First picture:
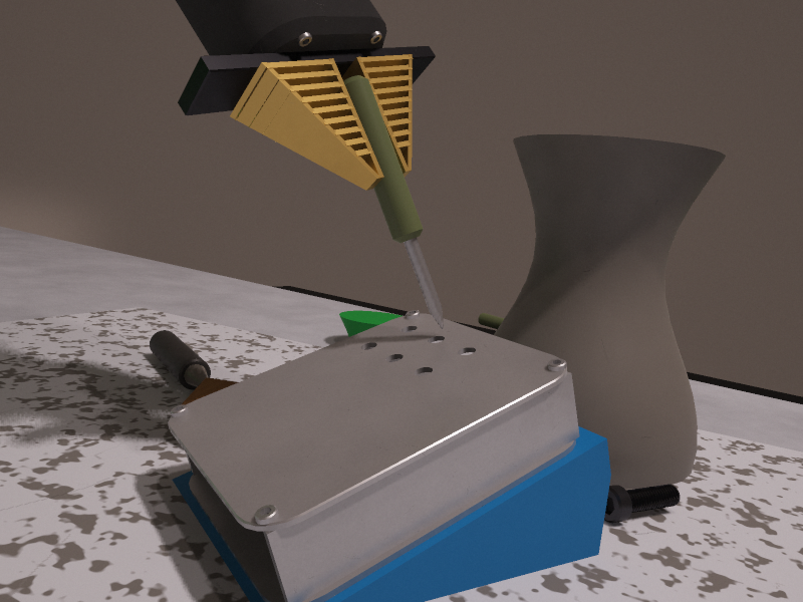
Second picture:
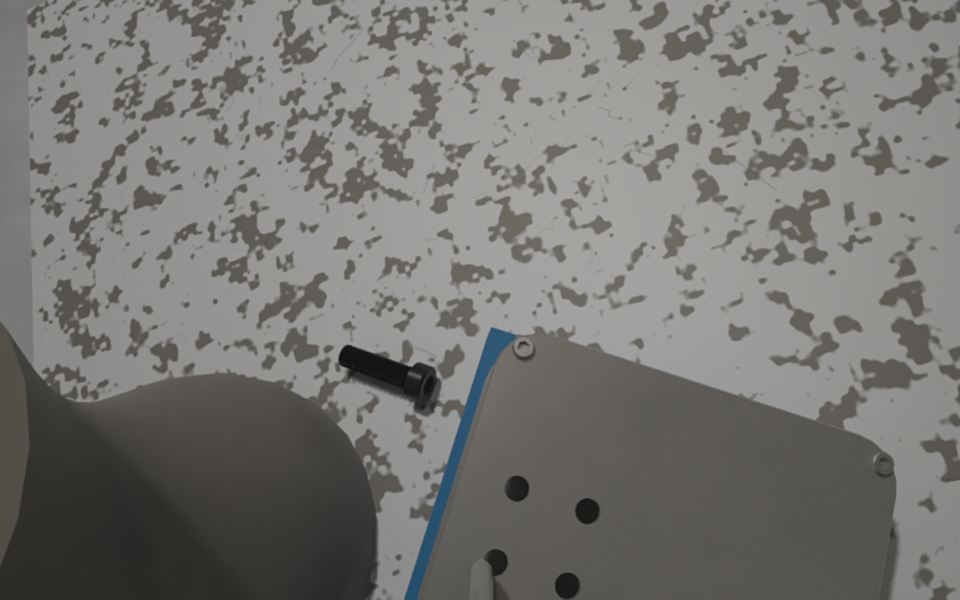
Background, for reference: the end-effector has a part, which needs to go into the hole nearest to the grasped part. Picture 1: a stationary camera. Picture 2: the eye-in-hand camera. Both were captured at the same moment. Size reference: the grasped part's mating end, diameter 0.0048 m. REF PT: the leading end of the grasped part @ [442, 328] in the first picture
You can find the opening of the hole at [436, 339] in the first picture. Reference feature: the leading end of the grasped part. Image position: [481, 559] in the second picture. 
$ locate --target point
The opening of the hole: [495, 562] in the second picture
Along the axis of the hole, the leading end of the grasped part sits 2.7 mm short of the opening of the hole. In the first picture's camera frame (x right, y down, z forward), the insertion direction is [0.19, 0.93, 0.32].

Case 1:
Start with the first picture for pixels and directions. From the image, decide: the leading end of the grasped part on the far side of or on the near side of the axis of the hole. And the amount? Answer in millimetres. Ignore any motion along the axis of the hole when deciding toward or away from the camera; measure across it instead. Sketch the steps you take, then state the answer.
Tip at [442, 328], hole at [436, 339]
Gap along the axis ≈ 2.7 mm
Pushed straight in, it lands at [444, 335]
Its miss has a component of 2.1 px to the far side
Scale that way ≈ 1.07 px/mm
Offset = 2.1 / 1.07 = 2.0 mm
Final answer: 2.0 mm to the far side
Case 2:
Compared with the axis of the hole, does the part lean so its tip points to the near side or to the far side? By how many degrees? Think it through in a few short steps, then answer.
If it were straight, the part would be seen about 69° from end-on
It's seen about 83° from end-on
Its back end leans 83 - 69 = 14° to the far side, so its tip points to the near side
Final answer: 14 degrees to the near side
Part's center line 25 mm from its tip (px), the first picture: [418, 262]
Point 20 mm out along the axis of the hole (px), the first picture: [425, 286]
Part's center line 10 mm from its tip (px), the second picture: [481, 576]
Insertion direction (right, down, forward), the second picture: [-0.08, 0.23, 0.97]
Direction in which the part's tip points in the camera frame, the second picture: [0.01, -0.05, 1.00]
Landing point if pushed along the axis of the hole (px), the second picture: [480, 558]
